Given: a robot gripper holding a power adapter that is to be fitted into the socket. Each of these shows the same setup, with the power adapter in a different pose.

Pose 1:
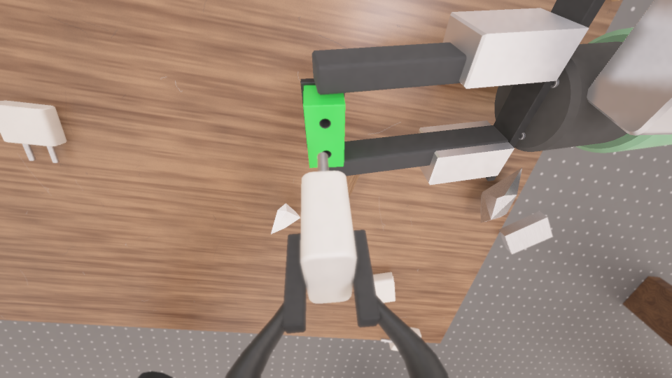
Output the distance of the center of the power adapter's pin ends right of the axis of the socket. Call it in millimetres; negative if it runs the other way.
-2.0

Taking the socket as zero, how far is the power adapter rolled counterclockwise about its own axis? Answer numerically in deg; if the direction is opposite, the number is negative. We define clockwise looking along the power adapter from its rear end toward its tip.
0

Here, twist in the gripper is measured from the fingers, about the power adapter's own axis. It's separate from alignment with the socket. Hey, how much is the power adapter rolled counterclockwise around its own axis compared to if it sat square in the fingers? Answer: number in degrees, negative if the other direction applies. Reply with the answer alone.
0

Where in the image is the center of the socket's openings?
(325, 139)

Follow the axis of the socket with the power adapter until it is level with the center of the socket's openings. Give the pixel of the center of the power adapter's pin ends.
(321, 138)

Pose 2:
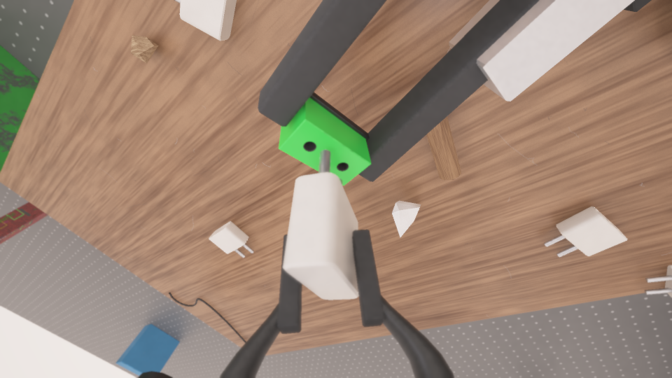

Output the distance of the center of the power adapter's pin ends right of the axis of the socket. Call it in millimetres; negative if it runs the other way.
+1.9

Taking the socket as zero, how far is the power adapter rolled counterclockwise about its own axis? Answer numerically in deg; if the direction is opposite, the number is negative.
-33

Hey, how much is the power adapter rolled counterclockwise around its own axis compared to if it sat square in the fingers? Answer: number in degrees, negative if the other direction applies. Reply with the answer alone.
+16

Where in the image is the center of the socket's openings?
(327, 157)

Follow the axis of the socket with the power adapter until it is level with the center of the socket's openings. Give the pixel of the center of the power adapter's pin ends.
(331, 157)
